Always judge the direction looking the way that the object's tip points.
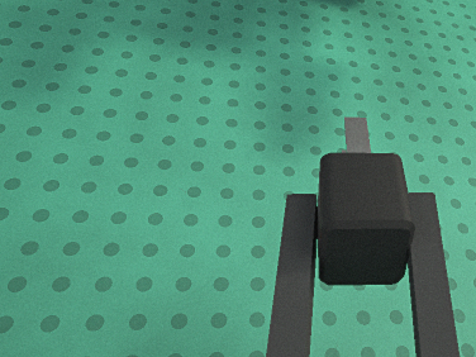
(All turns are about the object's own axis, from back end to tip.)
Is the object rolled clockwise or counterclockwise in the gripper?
Clockwise
